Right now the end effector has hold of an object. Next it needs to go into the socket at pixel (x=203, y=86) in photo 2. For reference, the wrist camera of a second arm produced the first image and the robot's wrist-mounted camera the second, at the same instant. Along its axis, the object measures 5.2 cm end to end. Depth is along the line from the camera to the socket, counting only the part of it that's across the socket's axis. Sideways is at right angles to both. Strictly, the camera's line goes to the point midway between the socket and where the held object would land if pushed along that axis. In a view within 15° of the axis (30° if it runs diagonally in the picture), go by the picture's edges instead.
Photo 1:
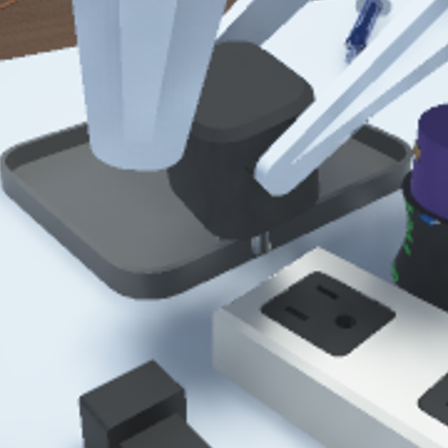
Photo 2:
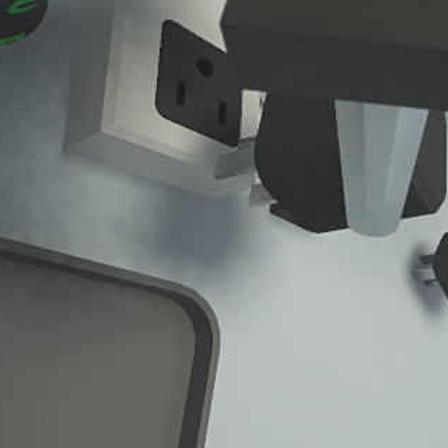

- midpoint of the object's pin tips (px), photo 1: (249, 237)
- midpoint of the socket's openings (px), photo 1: (327, 311)
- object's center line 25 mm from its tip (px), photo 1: (240, 168)
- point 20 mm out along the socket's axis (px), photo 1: (332, 248)
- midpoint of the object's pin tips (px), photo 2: (238, 166)
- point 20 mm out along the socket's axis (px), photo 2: (252, 61)
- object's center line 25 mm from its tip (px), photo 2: (323, 146)
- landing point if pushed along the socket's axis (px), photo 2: (207, 177)
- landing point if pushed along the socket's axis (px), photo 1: (249, 275)

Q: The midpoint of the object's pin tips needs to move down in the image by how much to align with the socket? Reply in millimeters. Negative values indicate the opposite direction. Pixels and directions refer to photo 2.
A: -21.4

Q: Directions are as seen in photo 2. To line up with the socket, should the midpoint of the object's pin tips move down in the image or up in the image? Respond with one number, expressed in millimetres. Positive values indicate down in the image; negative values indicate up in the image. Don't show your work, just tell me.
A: -21.4

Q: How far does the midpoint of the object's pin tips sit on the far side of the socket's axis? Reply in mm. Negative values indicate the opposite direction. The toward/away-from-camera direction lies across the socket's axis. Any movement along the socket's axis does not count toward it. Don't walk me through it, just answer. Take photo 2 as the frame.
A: -14.1

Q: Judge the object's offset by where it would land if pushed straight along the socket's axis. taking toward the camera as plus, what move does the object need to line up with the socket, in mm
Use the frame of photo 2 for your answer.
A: -14.1 mm

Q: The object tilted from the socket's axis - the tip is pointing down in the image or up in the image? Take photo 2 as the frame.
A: up

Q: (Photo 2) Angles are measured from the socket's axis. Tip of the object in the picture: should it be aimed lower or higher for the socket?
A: lower

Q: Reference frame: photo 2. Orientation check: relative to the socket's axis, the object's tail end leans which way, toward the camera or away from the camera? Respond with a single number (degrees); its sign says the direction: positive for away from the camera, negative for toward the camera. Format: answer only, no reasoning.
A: 11

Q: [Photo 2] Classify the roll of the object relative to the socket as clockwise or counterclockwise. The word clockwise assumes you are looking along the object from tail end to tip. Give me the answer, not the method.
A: clockwise

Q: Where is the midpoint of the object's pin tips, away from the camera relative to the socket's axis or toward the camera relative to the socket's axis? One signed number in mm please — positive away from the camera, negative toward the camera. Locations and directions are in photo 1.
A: 13.8
